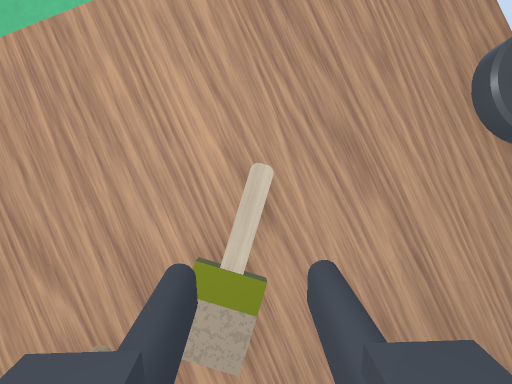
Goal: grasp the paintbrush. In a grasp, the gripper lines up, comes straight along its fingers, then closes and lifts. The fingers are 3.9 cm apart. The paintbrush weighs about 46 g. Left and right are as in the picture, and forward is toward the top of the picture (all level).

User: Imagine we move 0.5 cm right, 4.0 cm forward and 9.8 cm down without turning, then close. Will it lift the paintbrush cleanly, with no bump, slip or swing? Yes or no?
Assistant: No

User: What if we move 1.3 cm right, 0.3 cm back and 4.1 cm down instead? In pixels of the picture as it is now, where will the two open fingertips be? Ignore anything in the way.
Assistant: [239, 266] and [313, 264]

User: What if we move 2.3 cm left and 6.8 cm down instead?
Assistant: [182, 252] and [245, 250]

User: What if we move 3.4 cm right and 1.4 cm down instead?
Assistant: [288, 276] and [381, 273]

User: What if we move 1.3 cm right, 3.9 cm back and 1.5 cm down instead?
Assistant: [235, 372] and [330, 369]

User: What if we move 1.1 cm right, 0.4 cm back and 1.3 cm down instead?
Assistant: [230, 286] and [326, 283]

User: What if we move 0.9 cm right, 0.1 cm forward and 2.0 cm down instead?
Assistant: [229, 270] and [317, 268]

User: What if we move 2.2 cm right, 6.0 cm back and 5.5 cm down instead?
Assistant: [256, 363] and [325, 361]

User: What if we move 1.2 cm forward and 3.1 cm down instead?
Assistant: [211, 240] and [292, 238]
